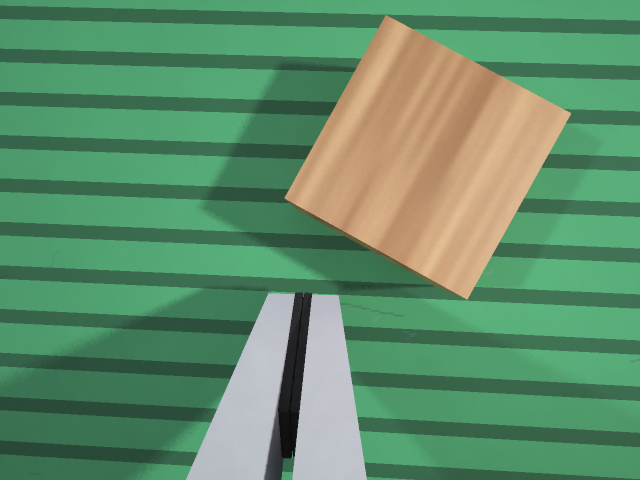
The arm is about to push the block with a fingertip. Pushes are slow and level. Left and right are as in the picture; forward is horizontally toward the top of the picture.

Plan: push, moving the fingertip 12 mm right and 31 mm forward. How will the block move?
It slides, and turns clockwise by about 10° (seen from above).

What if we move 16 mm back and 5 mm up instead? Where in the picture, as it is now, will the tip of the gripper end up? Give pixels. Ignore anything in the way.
[304, 383]

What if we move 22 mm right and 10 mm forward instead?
[387, 275]

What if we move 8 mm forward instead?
[304, 285]
